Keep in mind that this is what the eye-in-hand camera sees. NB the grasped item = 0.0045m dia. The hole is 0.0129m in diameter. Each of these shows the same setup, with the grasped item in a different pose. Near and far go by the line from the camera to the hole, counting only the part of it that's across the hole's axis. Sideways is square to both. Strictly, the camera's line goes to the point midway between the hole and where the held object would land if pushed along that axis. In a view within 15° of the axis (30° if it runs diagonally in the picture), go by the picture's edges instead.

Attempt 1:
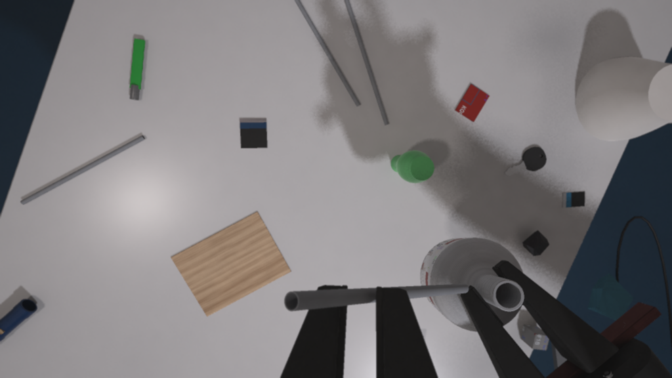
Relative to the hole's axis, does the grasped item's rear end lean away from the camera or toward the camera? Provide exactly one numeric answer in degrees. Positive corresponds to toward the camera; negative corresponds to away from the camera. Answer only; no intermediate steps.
30.0
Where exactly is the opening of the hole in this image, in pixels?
[508, 295]
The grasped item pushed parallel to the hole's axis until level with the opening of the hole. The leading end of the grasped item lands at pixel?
[459, 285]

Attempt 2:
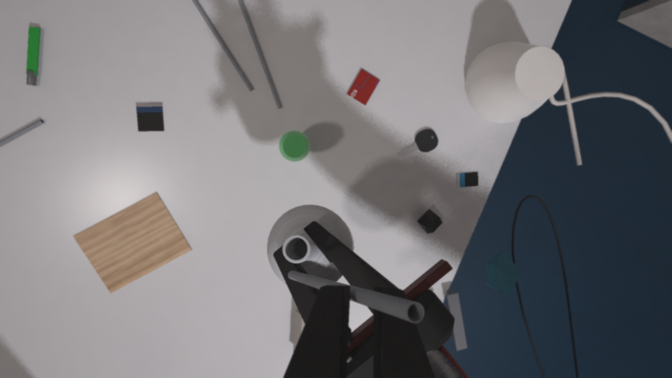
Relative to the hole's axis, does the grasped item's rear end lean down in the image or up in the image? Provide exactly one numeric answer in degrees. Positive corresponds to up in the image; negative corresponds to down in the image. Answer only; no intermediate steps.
0.9
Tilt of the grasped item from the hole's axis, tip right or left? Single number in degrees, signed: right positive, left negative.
-21.9
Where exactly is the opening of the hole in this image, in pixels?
[296, 248]
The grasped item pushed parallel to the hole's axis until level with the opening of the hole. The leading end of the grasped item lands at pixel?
[296, 273]

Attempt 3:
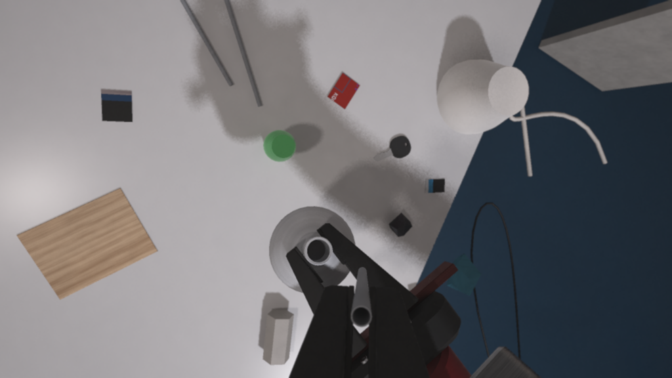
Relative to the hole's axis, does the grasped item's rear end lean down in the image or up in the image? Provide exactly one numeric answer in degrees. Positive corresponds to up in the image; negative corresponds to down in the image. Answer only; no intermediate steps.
-0.3
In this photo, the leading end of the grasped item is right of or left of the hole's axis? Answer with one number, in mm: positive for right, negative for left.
23.3
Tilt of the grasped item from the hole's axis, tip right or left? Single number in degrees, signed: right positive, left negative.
10.4
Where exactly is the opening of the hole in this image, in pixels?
[318, 250]
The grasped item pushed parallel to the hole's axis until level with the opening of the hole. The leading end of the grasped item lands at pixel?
[359, 270]

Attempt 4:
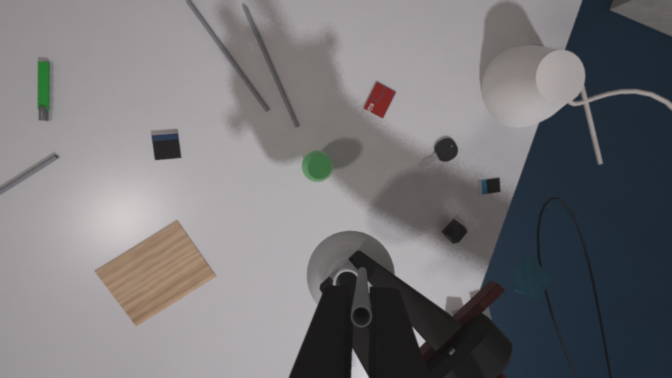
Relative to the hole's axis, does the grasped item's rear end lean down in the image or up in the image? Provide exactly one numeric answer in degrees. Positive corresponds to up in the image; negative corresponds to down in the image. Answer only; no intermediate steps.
0.0
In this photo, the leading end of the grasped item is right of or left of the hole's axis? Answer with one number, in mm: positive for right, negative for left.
8.3
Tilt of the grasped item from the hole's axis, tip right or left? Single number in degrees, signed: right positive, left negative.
0.0
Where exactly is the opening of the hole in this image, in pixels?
[347, 283]
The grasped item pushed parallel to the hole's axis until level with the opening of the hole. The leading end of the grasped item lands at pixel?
[362, 270]

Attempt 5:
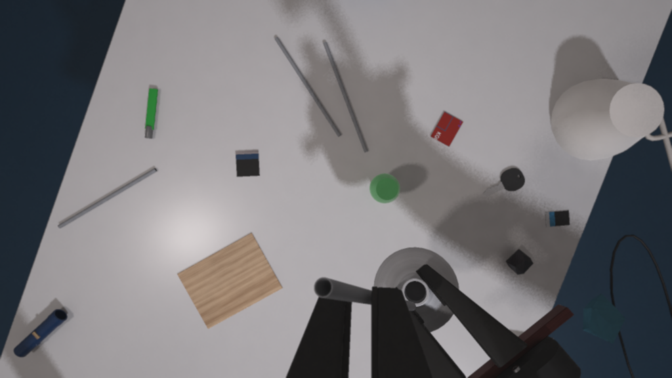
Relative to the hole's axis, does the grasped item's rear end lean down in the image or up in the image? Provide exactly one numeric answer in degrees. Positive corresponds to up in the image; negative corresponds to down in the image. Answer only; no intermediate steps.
5.4
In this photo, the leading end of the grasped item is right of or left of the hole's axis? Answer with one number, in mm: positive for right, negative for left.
-2.2
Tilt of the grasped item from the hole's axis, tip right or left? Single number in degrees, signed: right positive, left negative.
7.6
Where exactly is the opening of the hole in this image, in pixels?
[415, 292]
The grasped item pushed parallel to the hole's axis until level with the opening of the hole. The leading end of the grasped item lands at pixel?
[412, 303]
